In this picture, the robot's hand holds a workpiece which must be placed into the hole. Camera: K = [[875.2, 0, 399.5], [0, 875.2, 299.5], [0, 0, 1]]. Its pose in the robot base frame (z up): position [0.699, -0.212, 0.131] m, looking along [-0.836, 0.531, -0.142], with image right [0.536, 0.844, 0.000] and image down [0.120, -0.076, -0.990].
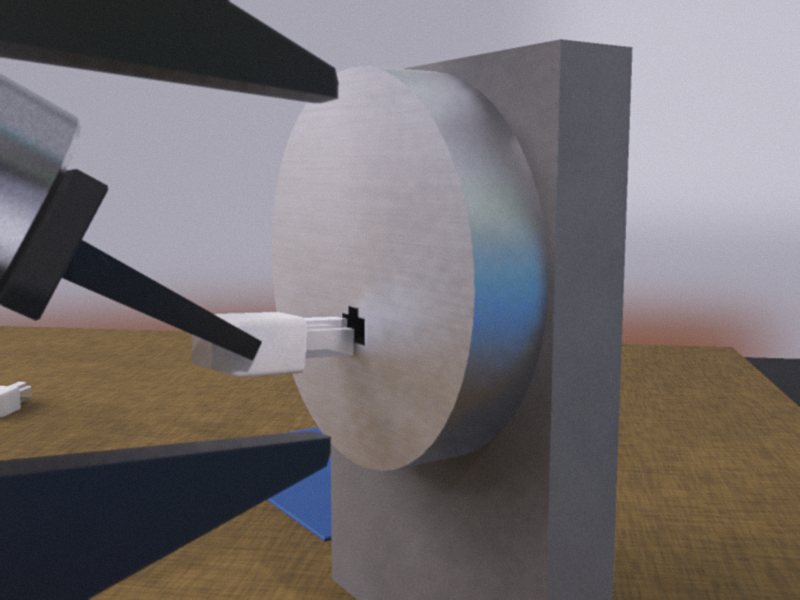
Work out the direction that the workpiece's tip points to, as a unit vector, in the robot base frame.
[-0.10, 0.99, -0.07]
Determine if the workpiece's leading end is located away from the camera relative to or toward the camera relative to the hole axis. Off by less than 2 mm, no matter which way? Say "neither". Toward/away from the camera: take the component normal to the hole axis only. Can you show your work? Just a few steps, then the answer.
Tip at (341, 339), hole at (353, 328)
Gap along the axis ≈ 0.9 mm
Pushed straight in, it lands at (344, 338)
Its miss has a component of 10.3 px away from the camera
Scale that way ≈ 1.88 px/mm
Offset = 10.3 / 1.88 = 5.5 mm
Answer: Away
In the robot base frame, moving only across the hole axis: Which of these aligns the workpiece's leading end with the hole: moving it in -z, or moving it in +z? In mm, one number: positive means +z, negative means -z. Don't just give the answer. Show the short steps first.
Move down in the image ≈ -2.2 mm, along [0.20, 0.00, -0.98]
Move away from the camera ≈ -5.5 mm, along [-0.98, 0.00, -0.20]
z: -2.2 × -0.98 + -5.5 × -0.2 = 3.3 mm
Answer: 3.3
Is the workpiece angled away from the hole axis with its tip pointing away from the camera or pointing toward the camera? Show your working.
If it were straight, the workpiece would be seen about 62° from end-on
It's seen about 56° from end-on
Its back end leans 62 - 56 = 6° toward the camera, so its tip points away from the camera
Answer: Away
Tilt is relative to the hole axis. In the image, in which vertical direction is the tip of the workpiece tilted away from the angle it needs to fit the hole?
Down
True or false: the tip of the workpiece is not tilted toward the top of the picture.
True
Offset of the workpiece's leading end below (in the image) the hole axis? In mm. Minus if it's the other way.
2.2
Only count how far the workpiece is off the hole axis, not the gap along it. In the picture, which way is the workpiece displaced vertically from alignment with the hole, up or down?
Down
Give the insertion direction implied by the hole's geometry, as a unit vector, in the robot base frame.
[0.00, 1.00, 0.00]
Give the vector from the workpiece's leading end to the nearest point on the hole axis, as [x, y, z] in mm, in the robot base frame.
[4.9, 0.0, 3.3]
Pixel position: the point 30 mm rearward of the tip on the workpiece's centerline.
(235, 344)
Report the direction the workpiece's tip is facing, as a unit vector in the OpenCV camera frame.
[0.79, -0.02, 0.62]
